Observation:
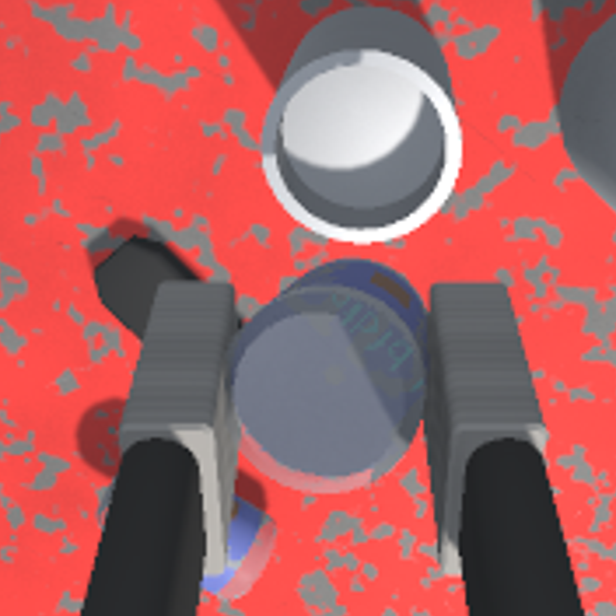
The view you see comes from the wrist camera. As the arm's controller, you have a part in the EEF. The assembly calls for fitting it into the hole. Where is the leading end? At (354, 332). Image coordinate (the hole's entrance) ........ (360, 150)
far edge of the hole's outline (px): (352, 229)
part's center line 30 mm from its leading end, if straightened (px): (343, 451)
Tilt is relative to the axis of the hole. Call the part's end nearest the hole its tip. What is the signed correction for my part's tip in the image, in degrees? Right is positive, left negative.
-5°
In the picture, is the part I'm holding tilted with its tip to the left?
No
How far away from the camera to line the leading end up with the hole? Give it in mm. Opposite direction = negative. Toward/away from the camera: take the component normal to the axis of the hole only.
-18
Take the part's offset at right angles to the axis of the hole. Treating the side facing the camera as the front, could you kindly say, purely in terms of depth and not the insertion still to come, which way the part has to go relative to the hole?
Toward the front
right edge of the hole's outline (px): (446, 159)
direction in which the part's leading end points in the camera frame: [0.12, -0.12, 0.98]
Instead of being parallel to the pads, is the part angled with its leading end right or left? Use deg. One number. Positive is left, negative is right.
-7
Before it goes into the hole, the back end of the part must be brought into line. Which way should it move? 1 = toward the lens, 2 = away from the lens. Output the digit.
2
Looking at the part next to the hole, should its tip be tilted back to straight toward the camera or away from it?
Its tip should be tilted back toward the camera.
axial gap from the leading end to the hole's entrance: 32 mm
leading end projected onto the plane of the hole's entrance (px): (362, 247)
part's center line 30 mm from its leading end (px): (329, 378)
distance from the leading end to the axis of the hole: 18 mm
